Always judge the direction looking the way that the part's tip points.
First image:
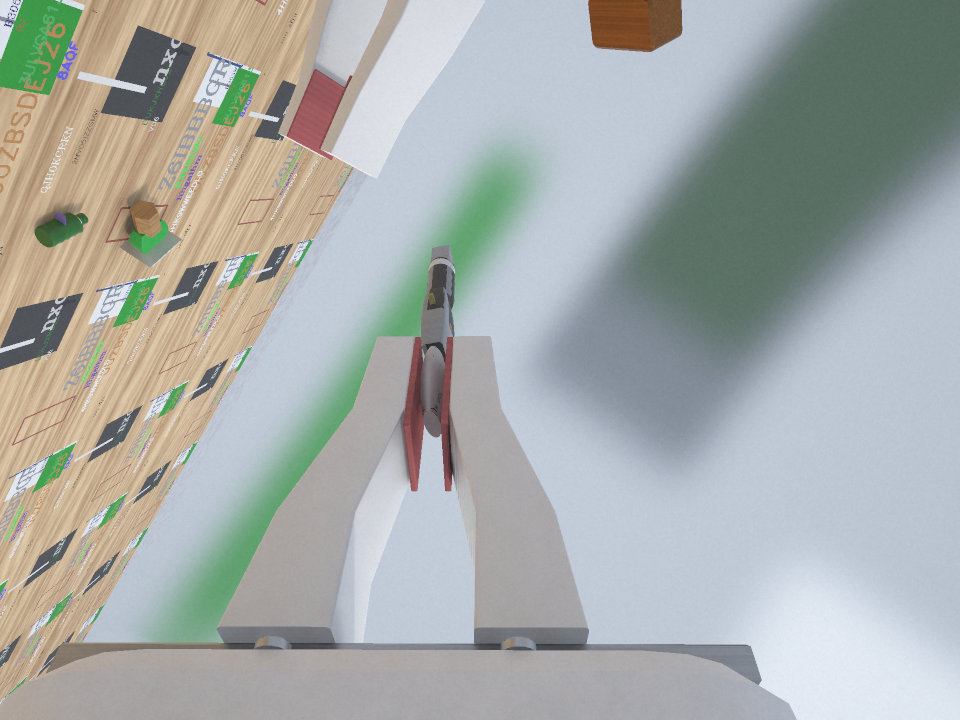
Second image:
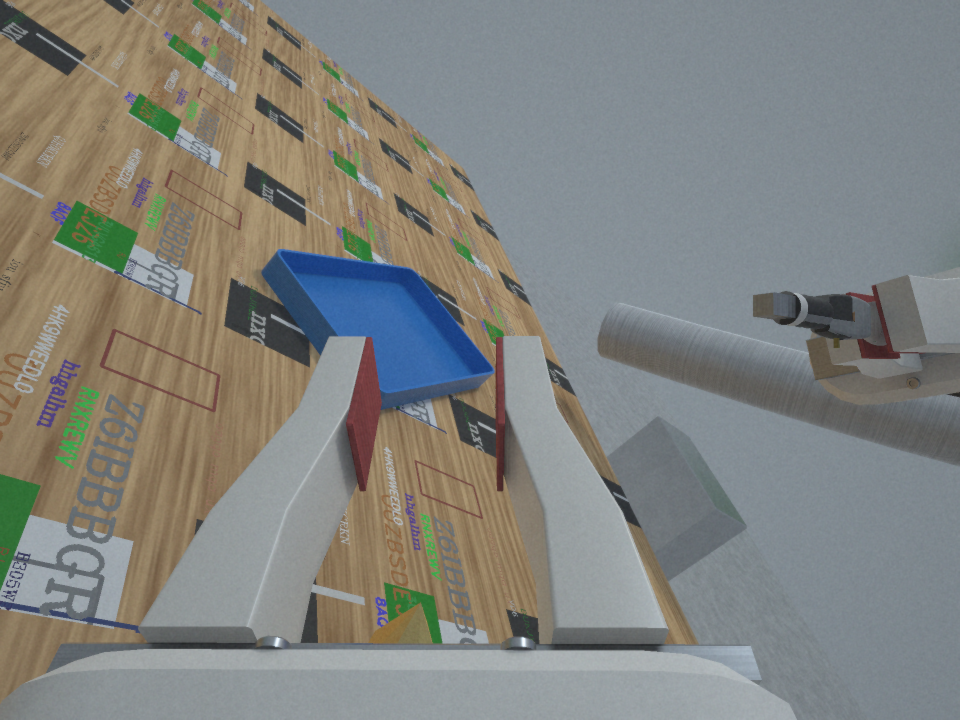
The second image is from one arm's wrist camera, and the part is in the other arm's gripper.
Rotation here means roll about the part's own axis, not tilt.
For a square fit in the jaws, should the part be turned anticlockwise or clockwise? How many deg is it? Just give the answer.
11 deg clockwise

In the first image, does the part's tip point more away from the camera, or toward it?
Away
